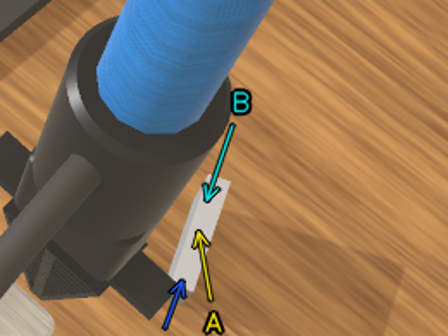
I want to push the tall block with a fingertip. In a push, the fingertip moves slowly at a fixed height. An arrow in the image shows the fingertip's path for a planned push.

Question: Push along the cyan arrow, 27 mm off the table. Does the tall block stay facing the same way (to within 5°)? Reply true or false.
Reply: true
